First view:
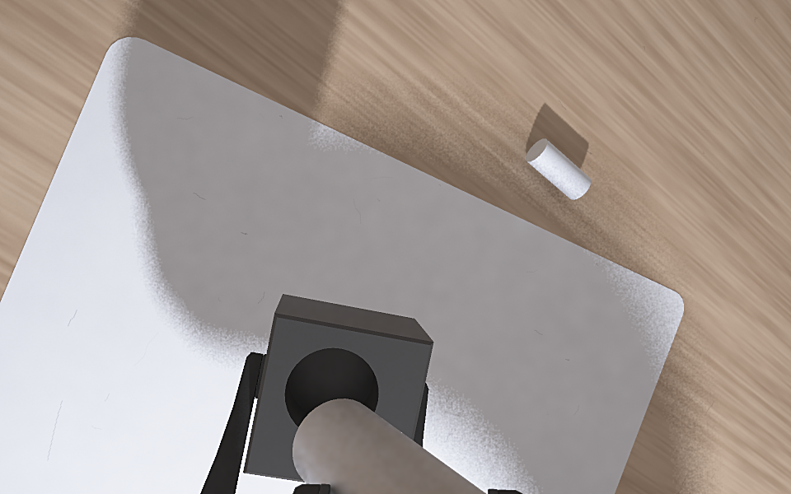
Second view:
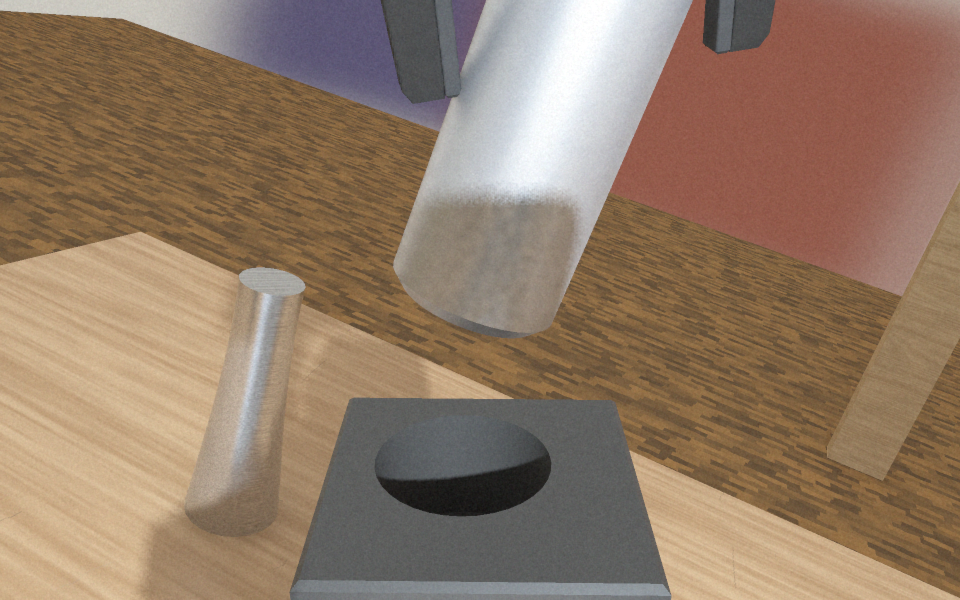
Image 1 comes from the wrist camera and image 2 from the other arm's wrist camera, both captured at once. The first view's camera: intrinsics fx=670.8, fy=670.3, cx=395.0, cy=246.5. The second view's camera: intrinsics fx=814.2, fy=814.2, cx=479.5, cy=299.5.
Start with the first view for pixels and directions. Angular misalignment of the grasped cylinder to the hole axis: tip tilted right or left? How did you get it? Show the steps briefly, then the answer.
Tip at (334, 441)
30 mm back along its center line: (386, 490)
If it were straight, that would be at (336, 493)
The difference has a component of 50.1 px right
At about 4.85 px/mm, that's 50.1 / 4.85 = 10.3 mm
Its tail end leans asin(10.3 / 30) = 20° that way, so its tip points left
Final answer: left

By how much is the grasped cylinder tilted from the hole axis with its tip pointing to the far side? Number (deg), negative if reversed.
-3

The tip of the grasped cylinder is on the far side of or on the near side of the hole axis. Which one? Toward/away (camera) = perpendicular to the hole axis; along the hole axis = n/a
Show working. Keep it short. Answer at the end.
The first view: tip at (334, 441), hole at (332, 394)
The second view: tip at (468, 303), hole at (463, 460)
Let g be the gap along the axis, d the offset away from the first view's camera, and s the offset to the right in the first view
s ≈ -0.1 mm
In the first view it looks 11.5 mm out along the axis: 0.27 g + 0.96 d = 11.5
In the second view it looks 21.1 mm out along the axis: 0.83 g - 0.54 d + 0.12 s = 21.1
Solving: g = 28.1 mm, d = 4.1 mm
Final answer: far side
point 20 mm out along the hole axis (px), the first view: (333, 415)
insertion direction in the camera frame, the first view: [-0.11, -0.06, 0.99]
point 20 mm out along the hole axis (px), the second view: (463, 343)
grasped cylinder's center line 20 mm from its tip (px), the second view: (522, 166)
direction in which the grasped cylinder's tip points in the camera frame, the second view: [-0.35, 0.88, 0.32]
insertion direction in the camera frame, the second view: [-0.01, 0.92, 0.39]
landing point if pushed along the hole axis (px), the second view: (468, 475)
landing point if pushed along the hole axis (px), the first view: (332, 407)

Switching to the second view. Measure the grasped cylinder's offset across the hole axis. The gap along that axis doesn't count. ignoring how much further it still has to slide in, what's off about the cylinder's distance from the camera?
it's too close

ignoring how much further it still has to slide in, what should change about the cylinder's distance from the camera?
make it farther
